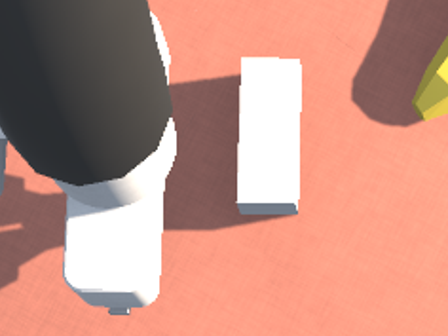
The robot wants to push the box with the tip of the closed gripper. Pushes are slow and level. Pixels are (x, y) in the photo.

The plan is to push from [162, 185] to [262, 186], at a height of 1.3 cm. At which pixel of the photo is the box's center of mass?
[269, 136]

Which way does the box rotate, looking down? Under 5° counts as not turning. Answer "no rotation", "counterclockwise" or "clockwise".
counterclockwise
